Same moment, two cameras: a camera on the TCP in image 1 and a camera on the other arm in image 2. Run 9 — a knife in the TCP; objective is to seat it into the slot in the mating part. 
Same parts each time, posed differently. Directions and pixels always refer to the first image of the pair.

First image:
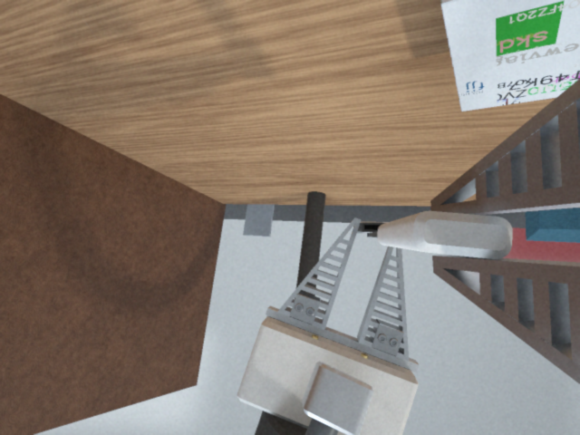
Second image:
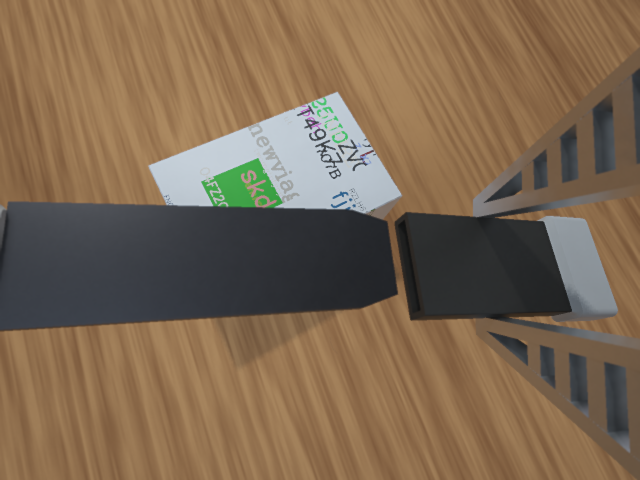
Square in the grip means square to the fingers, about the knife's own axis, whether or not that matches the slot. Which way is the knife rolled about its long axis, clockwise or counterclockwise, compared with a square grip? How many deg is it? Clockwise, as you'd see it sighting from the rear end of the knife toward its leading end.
clockwise, 6 deg
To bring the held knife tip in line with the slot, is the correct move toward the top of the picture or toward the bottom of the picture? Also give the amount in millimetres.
up, 5.7 mm
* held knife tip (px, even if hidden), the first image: (382, 236)

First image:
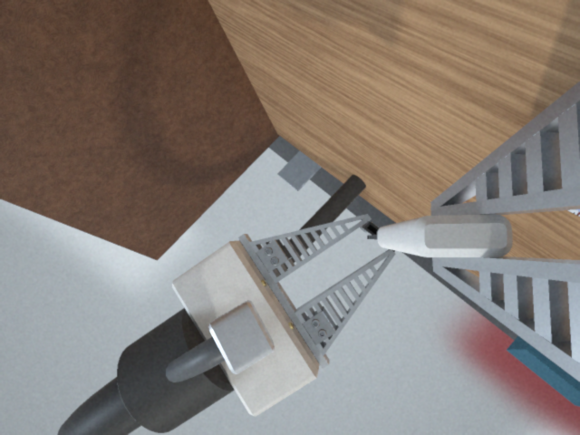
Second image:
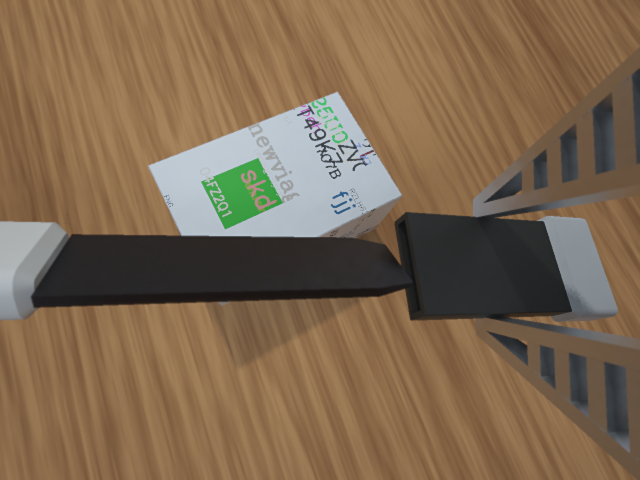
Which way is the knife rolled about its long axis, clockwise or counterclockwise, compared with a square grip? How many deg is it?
0 deg
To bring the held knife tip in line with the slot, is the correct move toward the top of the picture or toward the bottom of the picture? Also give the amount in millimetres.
up, 0.3 mm
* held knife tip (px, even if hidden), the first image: (382, 237)

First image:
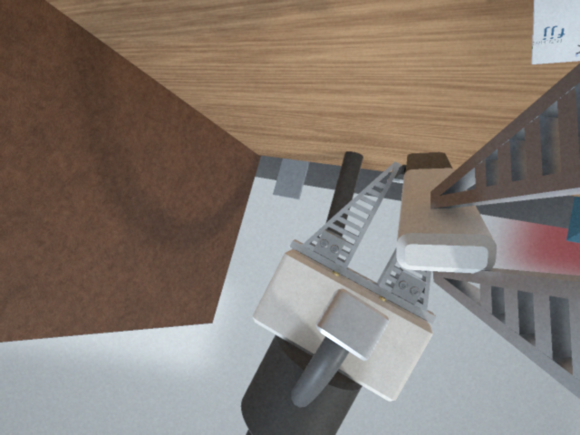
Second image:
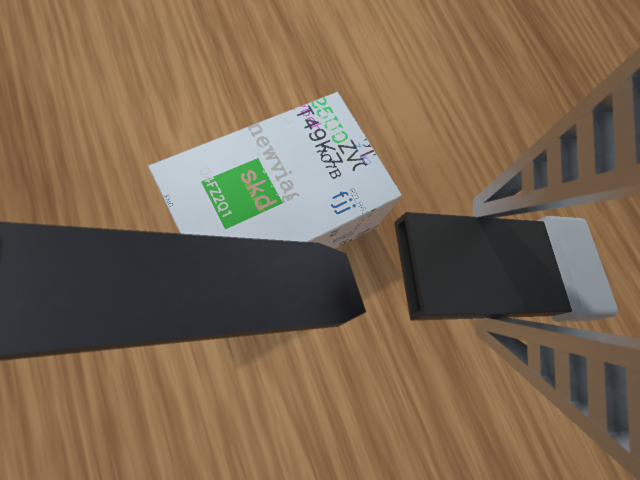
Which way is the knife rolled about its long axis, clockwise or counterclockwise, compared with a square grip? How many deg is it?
clockwise, 2 deg
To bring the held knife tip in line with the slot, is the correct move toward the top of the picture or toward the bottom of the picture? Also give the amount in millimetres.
down, 10.1 mm
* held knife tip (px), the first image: (425, 153)
